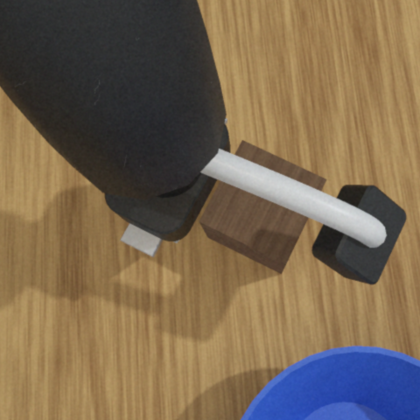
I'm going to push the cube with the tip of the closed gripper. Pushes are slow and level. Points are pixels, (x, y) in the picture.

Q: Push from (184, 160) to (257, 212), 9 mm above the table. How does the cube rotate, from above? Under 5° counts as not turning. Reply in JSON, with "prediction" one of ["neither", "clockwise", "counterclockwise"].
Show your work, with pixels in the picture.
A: In the picture, it goes mostly right.
The center of mass is at (263, 210). Projected to the push's height, it's at (262, 217).
The push's line passes through the center of mass.
Pushing right, through the center of mass, slides it with almost no turn.
Answer: {"prediction": "neither"}
